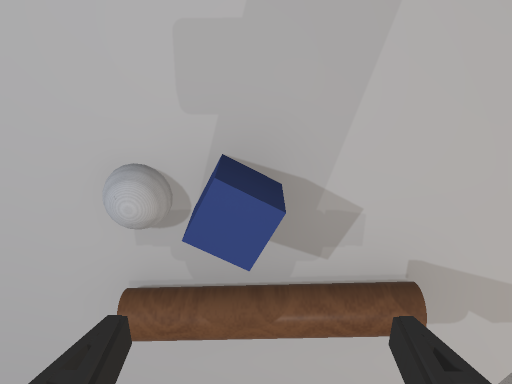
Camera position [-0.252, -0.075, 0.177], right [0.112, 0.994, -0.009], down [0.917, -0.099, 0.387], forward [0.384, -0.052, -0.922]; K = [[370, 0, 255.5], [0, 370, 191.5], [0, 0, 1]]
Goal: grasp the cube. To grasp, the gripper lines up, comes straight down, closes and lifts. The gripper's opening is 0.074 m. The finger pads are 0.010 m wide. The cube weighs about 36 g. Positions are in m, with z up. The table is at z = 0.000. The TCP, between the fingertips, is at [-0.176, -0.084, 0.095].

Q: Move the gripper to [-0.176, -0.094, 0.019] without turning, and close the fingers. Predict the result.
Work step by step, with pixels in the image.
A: Open fingertips: [159, 214] and [315, 214]
Their height above the table: 0.019 m
Way in: clear.
The fingers overlap it by 0.015 m from their tips.
Width at the pads: 0.042 m
Once gripped, the pads press on it about 15° from head-on.
Weight: about 36 g
Center of mass: [235, 210], 0.002 m horizontally from the middle of where it's gripped
The pads can hold that.
Answer: It's held firmly, and lifts cleanly.

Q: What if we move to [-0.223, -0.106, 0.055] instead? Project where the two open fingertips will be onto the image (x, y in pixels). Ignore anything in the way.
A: [72, 139] and [289, 139]

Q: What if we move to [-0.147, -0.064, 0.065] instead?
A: [222, 325] and [412, 326]

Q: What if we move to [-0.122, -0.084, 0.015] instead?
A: [202, 297] and [339, 298]
